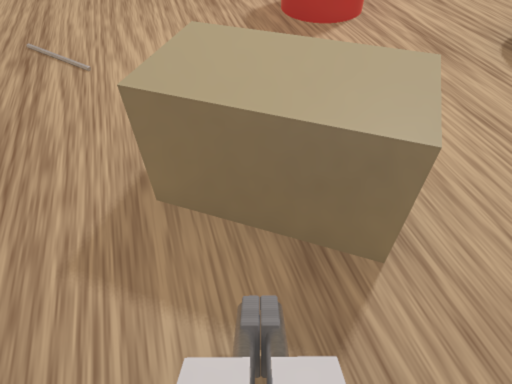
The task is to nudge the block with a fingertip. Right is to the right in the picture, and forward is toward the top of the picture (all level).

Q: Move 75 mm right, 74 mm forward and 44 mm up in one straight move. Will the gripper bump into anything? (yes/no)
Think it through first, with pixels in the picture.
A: Path of the gripper's tip: (260, 319) to (441, 96)
Height above the table: 14 mm to 57 mm
After 50 mm, a finger hits the block at (361, 191).
Answer: yes
